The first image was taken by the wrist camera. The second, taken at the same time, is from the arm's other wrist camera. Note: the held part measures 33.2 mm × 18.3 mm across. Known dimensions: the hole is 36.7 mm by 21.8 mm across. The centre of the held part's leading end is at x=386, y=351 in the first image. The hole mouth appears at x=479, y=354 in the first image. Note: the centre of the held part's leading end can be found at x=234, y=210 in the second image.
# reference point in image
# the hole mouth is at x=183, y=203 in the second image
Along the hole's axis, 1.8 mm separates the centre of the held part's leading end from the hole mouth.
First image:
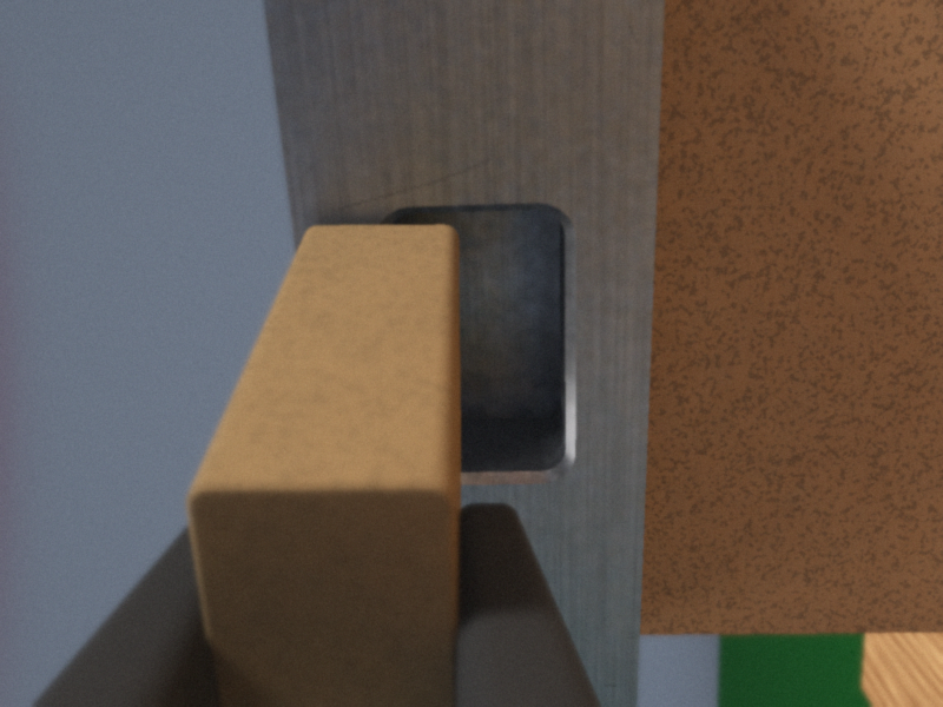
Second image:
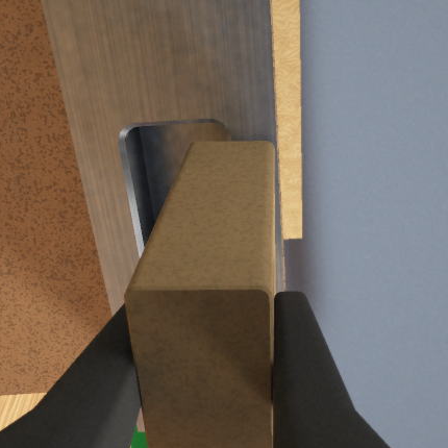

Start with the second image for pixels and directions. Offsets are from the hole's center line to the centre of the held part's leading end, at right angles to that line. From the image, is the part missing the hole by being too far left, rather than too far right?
No
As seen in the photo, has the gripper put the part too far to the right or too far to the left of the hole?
It has put it too far to the right.
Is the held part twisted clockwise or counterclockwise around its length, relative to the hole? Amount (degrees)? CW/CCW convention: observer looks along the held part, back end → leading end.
2 degrees clockwise
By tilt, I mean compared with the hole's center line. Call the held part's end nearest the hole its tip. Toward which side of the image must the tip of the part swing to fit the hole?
Left
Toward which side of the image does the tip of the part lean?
Right
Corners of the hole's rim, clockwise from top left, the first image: x=382, y=217, x=565, y=212, x=566, y=475, x=404, y=478
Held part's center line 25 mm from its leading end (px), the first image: x=369, y=457
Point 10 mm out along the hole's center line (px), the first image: x=477, y=390
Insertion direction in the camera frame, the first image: [0.04, -0.43, 0.90]
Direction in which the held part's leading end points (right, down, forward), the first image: [-0.01, -0.44, 0.90]
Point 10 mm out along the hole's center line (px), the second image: x=178, y=224
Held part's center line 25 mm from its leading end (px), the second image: x=225, y=270
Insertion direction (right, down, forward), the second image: [-0.05, -0.44, 0.90]
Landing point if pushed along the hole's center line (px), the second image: x=234, y=207
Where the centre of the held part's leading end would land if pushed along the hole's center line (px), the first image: x=388, y=345
